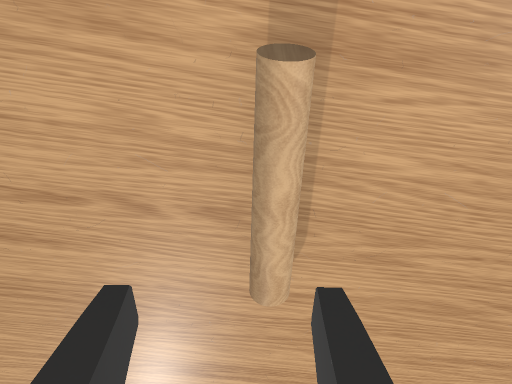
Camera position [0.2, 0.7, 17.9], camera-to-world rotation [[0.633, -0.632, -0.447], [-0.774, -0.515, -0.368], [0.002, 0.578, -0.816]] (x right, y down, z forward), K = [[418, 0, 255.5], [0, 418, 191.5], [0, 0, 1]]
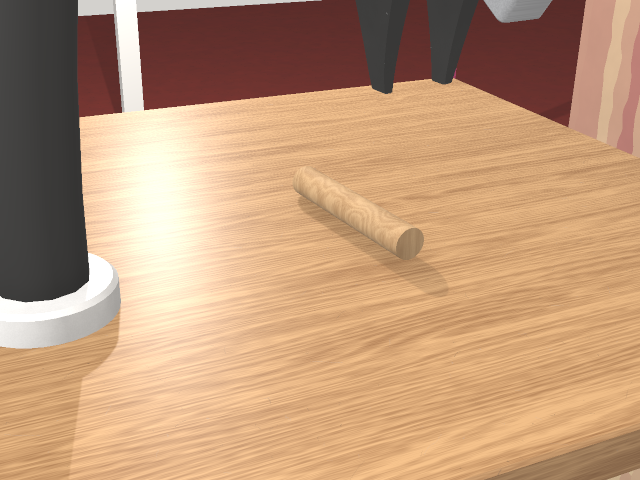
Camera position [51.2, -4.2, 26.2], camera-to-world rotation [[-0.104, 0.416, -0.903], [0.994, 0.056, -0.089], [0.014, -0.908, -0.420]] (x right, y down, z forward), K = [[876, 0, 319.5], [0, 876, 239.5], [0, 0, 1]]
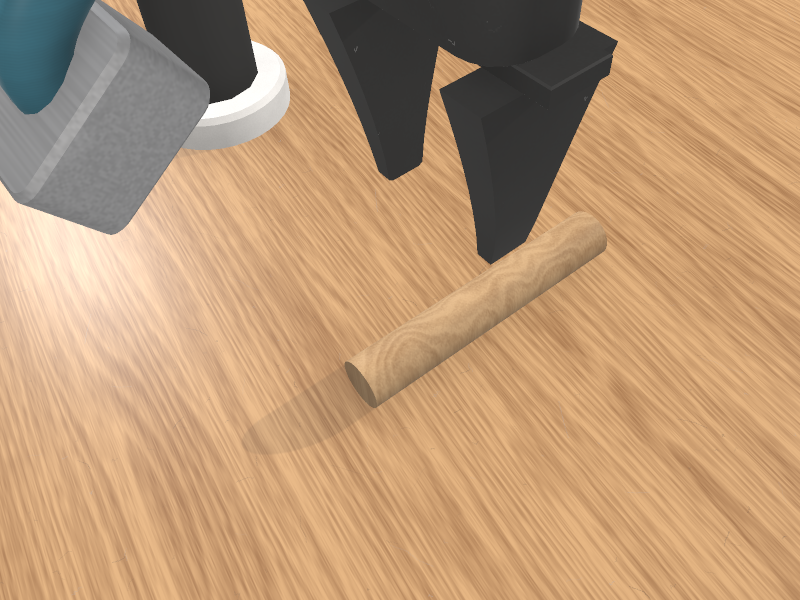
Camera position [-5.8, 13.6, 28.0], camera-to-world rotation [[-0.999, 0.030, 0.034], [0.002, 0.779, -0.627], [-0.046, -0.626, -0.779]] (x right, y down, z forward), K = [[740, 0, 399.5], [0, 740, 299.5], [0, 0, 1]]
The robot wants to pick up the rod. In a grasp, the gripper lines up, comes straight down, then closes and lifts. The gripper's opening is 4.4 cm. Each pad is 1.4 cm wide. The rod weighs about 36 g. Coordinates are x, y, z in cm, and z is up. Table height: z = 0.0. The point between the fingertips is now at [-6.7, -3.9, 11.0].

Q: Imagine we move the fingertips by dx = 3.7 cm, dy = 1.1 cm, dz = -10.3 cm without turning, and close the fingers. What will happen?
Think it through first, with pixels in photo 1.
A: Open fingertips: [219, 37] and [329, 39]
Their height above the table: 0.7 cm
Way in: clear.
The fingers overlap it by 1.6 cm from their tips.
Width at the pads: 2.3 cm
Once gripped, the pads press on it head-on.
Weight: about 36 g
Center of mass: [276, 194], 6.9 cm horizontally from the middle of where it's gripped
The pads can hold that.
Answer: It's held firmly, and lifts cleanly.

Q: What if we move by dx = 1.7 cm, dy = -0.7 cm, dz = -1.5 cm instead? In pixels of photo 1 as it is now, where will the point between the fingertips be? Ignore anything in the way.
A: [287, 238]

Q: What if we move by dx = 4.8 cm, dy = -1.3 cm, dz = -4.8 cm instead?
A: [363, 112]

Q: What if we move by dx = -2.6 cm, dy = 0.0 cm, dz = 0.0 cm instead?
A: [168, 350]

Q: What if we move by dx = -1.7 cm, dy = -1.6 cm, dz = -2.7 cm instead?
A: [238, 285]
